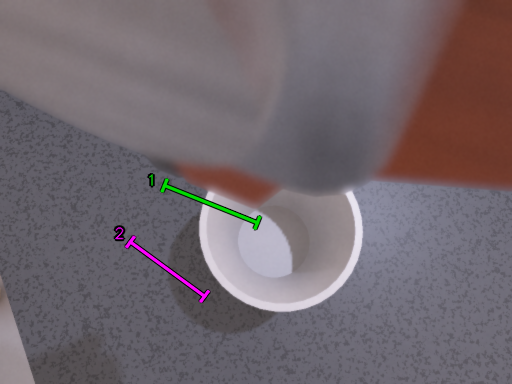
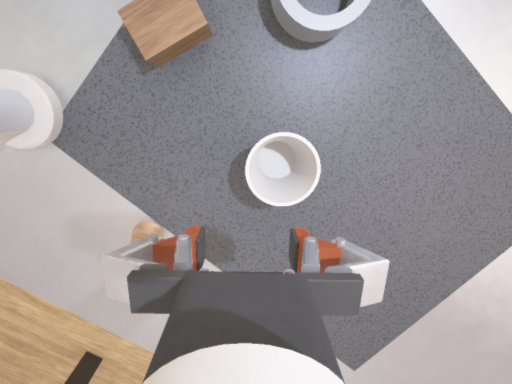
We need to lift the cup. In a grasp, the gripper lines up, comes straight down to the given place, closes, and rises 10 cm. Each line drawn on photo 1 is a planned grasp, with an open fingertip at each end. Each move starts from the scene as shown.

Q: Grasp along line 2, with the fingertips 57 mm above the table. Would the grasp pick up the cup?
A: No.

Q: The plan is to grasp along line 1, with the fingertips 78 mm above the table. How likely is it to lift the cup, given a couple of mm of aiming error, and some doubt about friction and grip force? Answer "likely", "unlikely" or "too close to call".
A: unlikely
